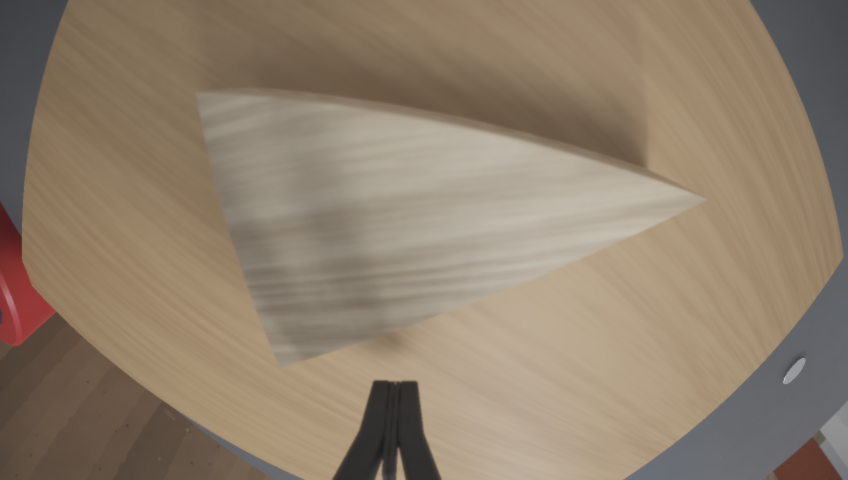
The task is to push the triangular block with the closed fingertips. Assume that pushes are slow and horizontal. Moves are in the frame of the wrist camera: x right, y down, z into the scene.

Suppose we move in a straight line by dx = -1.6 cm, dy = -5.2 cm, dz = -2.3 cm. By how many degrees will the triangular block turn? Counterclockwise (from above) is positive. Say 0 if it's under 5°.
-28
